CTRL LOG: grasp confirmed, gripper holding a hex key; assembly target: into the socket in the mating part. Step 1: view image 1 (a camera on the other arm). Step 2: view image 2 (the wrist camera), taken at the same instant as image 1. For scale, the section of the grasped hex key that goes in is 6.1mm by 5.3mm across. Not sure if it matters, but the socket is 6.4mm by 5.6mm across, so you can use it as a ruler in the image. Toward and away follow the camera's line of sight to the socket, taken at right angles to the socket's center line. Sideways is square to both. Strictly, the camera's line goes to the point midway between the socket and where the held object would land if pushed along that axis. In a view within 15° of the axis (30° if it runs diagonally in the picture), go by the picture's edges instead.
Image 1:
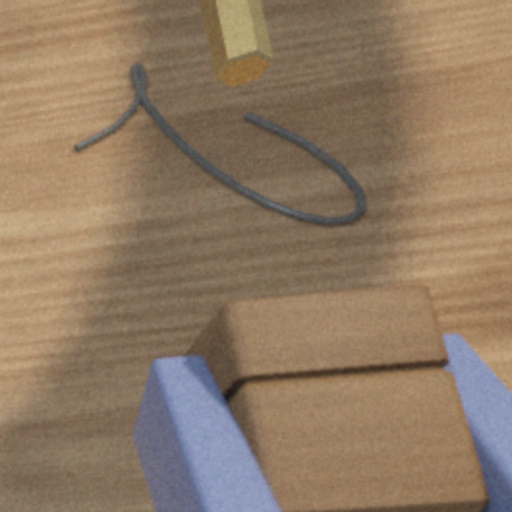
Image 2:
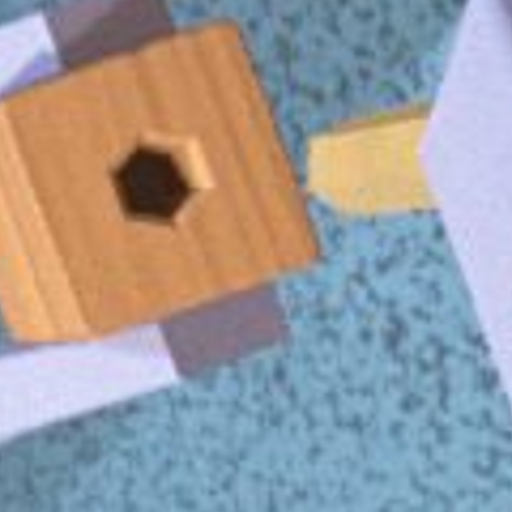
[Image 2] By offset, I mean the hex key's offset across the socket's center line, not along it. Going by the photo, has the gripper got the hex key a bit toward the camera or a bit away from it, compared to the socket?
A bit away from the camera, 1.0 mm.
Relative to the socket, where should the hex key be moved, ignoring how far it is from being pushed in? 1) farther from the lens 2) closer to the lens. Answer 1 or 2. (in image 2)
2
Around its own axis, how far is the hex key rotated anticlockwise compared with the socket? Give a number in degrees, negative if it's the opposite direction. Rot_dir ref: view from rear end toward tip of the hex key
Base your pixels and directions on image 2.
-22
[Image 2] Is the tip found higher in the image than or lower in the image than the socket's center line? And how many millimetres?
lower, 2.6 mm
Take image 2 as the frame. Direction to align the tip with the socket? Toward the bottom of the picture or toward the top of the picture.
up
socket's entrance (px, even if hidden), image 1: (286, 334)
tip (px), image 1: (244, 71)
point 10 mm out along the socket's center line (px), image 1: (267, 253)
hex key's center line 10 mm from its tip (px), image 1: (230, 3)
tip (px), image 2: (352, 166)
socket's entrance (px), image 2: (160, 178)
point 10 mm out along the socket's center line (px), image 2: (201, 166)
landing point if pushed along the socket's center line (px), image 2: (182, 208)
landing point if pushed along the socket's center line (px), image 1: (309, 335)
